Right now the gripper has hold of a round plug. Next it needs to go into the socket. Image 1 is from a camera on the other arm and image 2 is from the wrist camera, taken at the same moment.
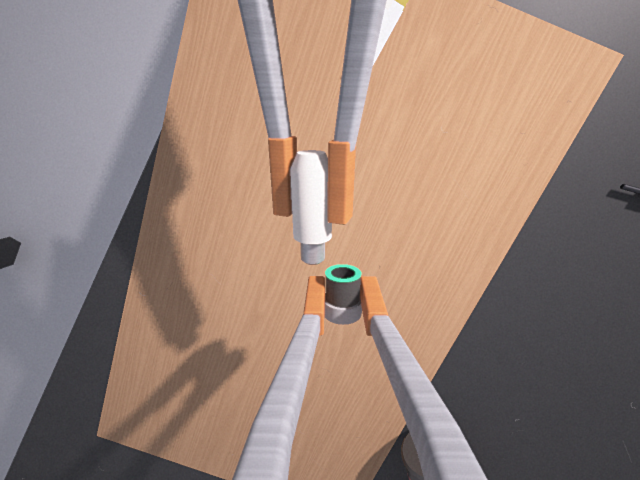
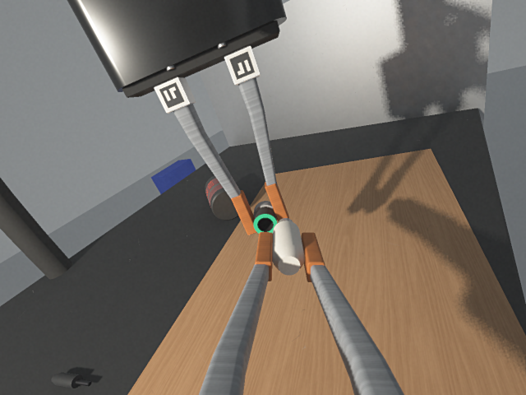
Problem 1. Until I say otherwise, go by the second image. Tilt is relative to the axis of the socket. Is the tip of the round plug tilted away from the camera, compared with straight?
Yes
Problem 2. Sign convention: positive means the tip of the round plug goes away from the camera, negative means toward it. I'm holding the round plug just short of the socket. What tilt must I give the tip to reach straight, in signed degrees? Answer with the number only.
-2.5
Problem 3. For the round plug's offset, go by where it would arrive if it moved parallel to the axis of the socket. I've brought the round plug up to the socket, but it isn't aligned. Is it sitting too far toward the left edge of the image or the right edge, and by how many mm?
The right edge, 15.2 mm
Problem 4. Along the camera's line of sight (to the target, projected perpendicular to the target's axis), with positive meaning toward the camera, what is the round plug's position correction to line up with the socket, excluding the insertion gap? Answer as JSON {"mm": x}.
{"mm": -2.5}
